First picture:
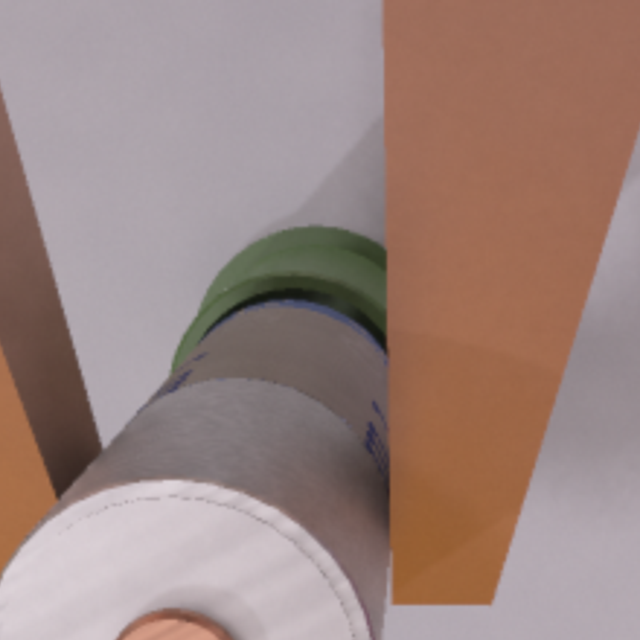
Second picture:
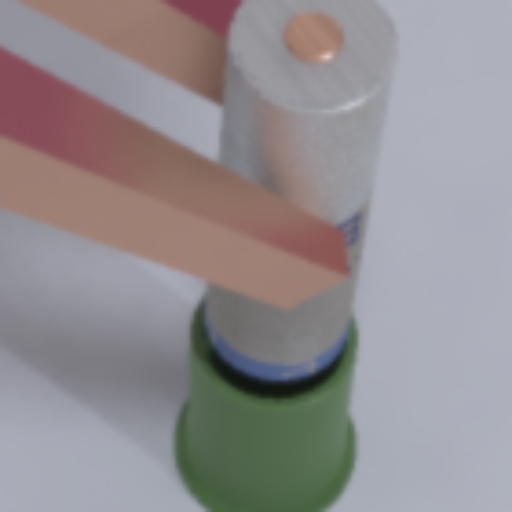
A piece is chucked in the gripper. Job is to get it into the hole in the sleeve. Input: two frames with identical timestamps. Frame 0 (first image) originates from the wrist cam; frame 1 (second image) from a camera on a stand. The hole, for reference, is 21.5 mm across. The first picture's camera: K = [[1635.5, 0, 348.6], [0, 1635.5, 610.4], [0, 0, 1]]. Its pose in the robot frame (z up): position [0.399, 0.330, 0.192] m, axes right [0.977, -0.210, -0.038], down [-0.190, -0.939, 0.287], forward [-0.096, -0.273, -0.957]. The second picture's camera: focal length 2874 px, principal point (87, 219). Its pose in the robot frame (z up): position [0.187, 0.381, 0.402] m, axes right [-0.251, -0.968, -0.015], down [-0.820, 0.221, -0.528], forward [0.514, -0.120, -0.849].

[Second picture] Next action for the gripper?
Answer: It's lined up and straight, so guide it straight in.
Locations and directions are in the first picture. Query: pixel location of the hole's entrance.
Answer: (294, 401)
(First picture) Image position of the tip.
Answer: (290, 413)
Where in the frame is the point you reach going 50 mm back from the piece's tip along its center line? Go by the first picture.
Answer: (224, 565)
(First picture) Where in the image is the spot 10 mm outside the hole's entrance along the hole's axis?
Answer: (287, 420)
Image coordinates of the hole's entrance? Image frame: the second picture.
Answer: (273, 334)
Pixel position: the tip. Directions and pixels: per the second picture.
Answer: (276, 317)
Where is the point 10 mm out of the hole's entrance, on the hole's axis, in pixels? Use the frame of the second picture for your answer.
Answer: (276, 300)
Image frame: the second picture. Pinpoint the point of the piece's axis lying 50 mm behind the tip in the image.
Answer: (301, 128)
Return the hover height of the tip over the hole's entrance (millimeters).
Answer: 5 mm
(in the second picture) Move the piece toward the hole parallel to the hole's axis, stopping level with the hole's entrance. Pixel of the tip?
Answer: (275, 335)
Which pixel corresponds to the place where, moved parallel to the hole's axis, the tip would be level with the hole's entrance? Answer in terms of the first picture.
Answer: (294, 404)
